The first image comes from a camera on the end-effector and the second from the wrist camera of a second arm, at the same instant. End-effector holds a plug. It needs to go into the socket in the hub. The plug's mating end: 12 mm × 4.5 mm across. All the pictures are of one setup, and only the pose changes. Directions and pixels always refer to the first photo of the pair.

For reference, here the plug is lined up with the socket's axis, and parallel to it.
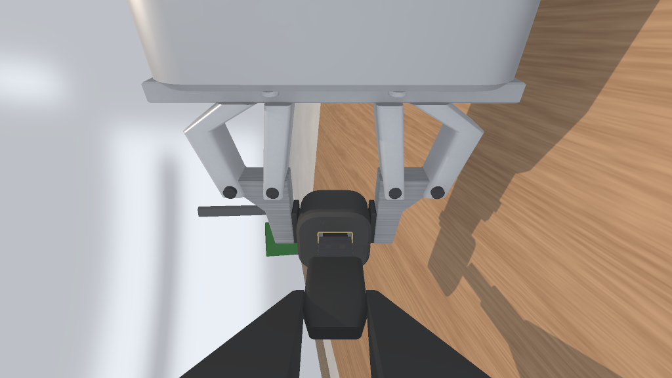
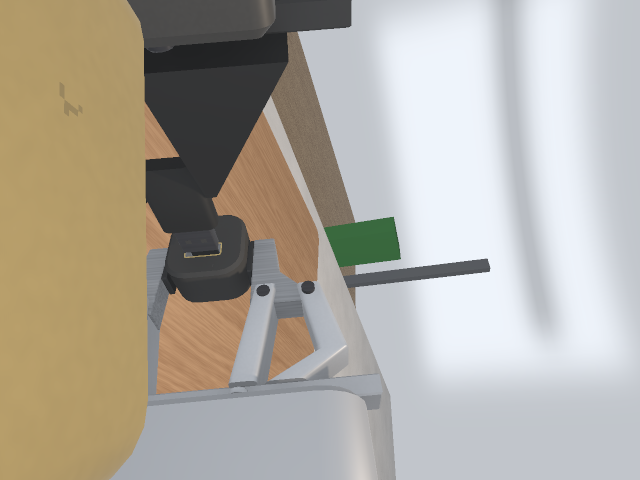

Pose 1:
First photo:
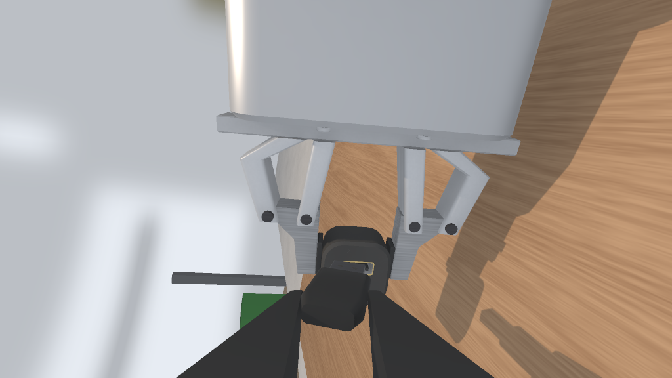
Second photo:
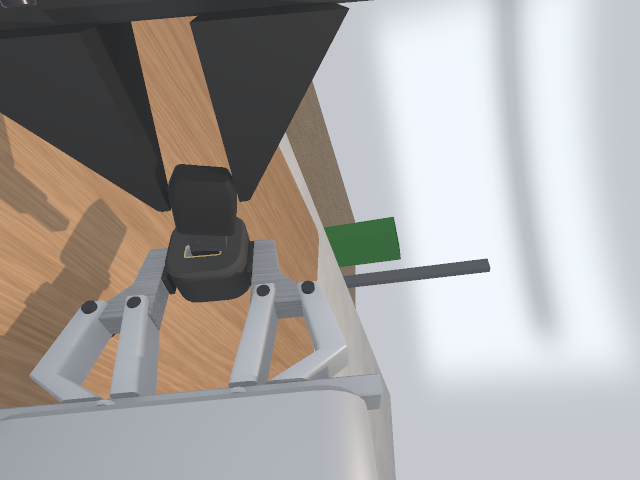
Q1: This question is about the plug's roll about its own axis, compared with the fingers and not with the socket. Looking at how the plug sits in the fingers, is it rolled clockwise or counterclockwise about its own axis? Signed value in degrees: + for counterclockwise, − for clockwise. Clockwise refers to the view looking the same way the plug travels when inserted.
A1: -5
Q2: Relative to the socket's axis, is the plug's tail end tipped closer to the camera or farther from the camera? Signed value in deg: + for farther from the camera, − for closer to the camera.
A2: -12
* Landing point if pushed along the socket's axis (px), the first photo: (348, 259)

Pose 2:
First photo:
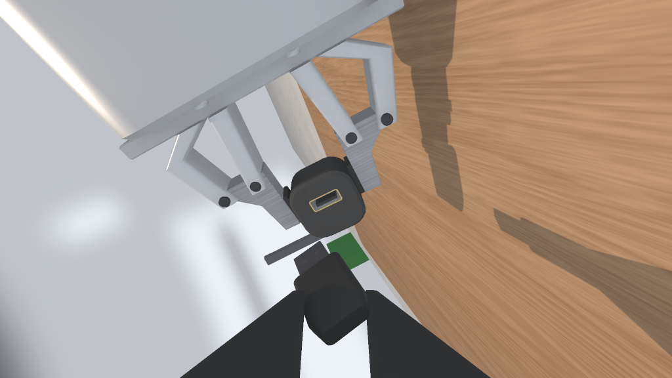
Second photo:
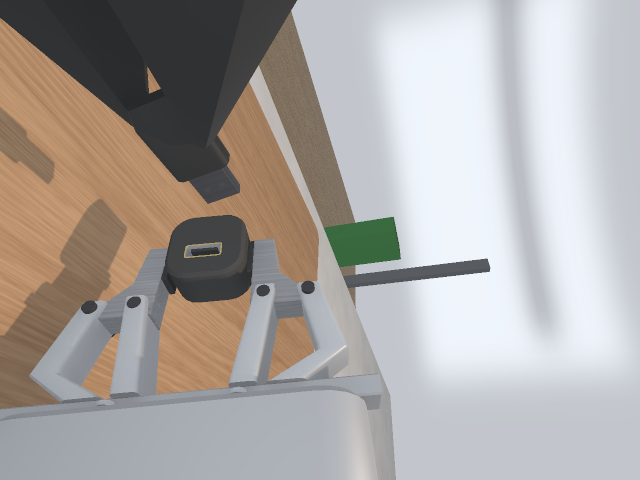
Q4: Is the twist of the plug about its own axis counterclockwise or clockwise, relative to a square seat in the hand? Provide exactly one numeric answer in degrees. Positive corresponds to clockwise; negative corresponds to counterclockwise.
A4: -30
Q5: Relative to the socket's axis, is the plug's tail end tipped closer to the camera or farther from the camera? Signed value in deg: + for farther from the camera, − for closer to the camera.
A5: -7
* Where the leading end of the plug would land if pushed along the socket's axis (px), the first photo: (309, 224)
